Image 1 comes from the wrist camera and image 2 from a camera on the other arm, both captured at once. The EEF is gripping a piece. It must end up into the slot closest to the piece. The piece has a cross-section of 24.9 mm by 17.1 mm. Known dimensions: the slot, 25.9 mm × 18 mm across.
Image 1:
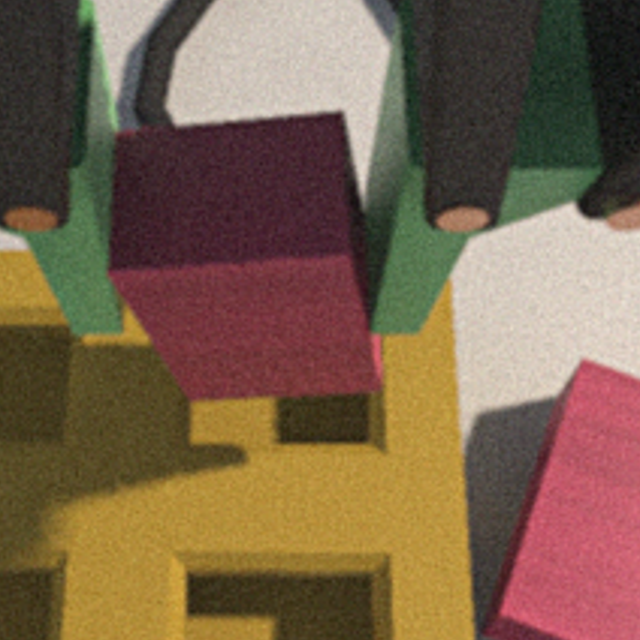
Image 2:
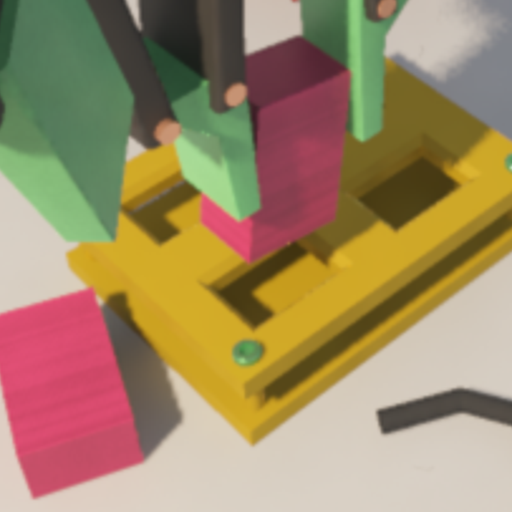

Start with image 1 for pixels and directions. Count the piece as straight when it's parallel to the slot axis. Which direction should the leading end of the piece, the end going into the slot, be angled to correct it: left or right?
left

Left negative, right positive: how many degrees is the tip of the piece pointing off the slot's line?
10°
